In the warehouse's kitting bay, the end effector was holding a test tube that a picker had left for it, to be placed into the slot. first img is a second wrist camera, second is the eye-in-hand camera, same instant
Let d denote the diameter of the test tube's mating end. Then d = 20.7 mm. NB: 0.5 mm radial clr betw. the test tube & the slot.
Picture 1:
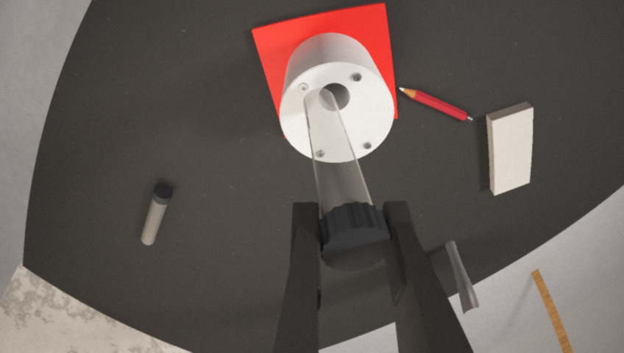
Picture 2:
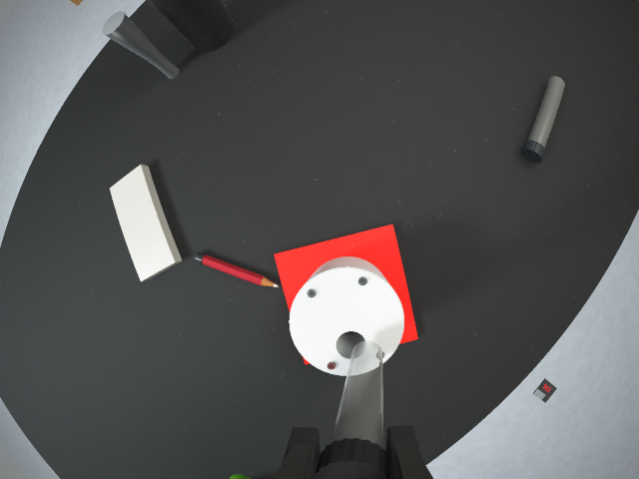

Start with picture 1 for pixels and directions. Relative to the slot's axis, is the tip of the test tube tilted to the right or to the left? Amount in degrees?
Left, 5°
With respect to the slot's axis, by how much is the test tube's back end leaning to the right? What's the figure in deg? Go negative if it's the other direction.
5
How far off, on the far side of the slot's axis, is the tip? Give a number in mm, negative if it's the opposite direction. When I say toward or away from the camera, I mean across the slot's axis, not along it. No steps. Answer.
-3.5
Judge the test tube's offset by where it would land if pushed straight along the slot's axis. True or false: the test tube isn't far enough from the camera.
True
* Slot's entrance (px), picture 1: (334, 97)
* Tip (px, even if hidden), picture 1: (319, 102)
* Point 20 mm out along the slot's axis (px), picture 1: (336, 111)
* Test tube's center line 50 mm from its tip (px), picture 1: (330, 145)
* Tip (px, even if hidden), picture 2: (367, 354)
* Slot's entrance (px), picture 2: (351, 345)
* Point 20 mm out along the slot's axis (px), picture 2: (351, 356)
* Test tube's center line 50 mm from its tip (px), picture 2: (363, 391)
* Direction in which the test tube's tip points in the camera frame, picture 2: [0.16, -0.05, 0.99]
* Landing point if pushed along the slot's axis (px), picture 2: (366, 347)
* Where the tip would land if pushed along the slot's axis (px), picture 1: (318, 94)
